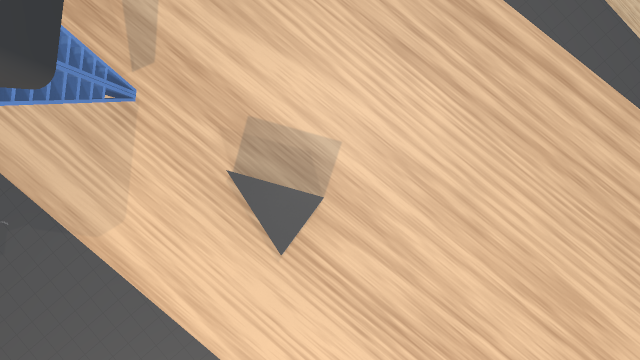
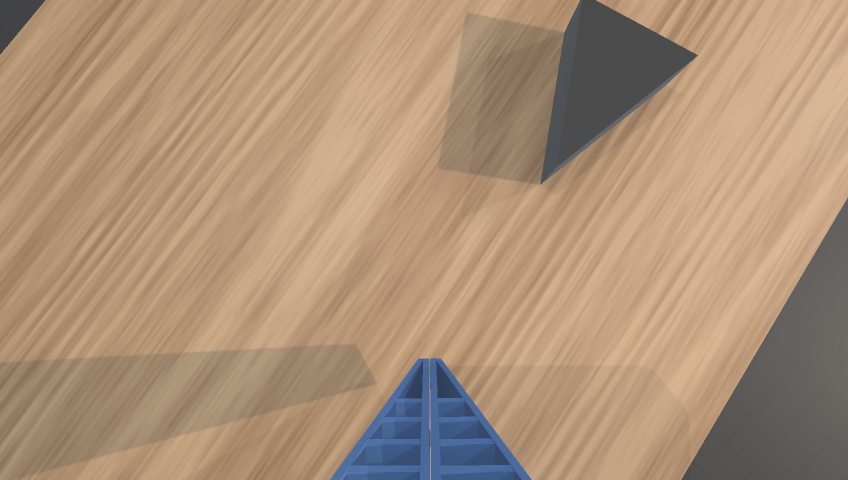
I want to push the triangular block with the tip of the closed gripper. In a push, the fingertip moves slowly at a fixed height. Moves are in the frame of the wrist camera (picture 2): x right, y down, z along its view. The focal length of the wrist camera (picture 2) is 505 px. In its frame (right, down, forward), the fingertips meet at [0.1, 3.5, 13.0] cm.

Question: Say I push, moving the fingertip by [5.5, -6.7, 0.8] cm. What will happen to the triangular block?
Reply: It slides along with almost no turn.

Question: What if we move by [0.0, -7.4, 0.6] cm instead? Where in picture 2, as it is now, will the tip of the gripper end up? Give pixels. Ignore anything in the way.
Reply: [429, 95]
